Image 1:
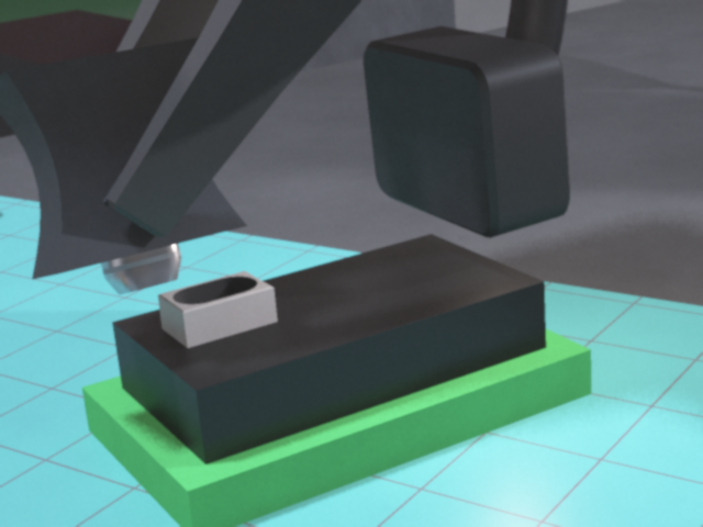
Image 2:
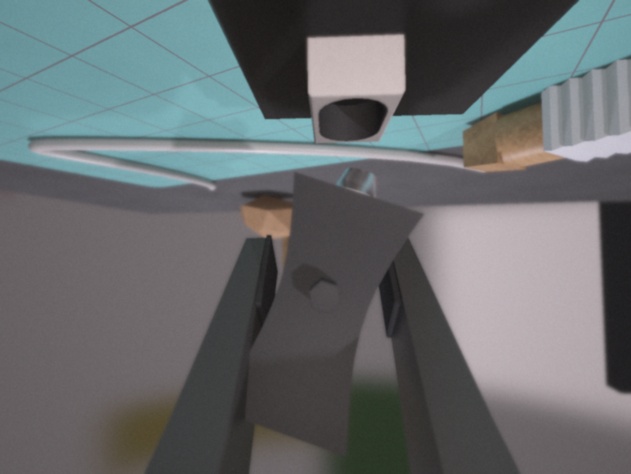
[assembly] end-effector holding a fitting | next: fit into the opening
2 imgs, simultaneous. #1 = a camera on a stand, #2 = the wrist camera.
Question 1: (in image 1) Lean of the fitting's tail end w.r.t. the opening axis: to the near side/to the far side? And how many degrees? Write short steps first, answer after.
If it were straight, the fitting would be seen about 70° from end-on
It's seen about 88° from end-on
Its tail end leans 88 - 70 = 18° to the far side, so its tip points to the near side
Final answer: 18° to the far side
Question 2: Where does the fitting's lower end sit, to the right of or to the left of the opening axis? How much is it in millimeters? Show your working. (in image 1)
Tip at x=148, y=287, opening at x=215, y=290
Gap along the axis ≈ 6.1 mm
Pushed straight in, it lands at x=152, y=313
Its miss has a component of 65.8 px left
Scale that way ≈ 4.6 px/mm
Offset = 65.8 / 4.6 = 14.3 mm
Final answer: 14.3 mm left
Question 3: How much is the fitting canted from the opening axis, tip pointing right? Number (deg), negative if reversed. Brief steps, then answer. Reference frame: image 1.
Tip at x=148, y=287
30 mm back along its center line: x=113, y=150
If it were straight, that would be at x=129, y=151
The difference has a component of 17.3 px left
At about 4.85 px/mm, that's 17.3 / 4.85 = 3.6 mm
Its tail end leans asin(3.6 / 30) = 7° that way, so its tip points right
Final answer: 7
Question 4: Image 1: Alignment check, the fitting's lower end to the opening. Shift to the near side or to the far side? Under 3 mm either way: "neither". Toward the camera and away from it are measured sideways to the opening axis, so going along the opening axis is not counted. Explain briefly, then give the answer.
Image 1: tip at x=148, y=287, opening at x=215, y=290
Image 2: tip at x=360, y=176, opening at x=350, y=123
Let g be the gap along the axis, d the offset away from image 1's camera, and s the offset to the right in image 1
s ≈ -14.3 mm
In image 1 it looks 2.4 mm out along the axis: 0.94 g + 0.35 d + 0.01 s = 2.4
In image 2 it looks 1.9 mm across the axis (right is positive): -0.9 d + 0.44 s = 1.9
Solving: g = 6.1 mm, d = -9.1 mm
Final answer: far side
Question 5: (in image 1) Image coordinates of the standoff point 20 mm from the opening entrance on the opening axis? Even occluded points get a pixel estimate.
x=204, y=204
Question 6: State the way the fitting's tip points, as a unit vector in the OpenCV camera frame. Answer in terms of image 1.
[0.24, 0.97, 0.06]
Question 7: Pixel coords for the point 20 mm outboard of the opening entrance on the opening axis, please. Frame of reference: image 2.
x=352, y=234
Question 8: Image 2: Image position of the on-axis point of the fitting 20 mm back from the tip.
x=332, y=259
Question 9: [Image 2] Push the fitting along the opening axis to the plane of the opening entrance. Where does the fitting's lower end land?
x=359, y=150
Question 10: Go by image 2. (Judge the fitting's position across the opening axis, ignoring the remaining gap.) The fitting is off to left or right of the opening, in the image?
Right
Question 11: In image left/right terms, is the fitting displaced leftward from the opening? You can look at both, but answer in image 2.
No
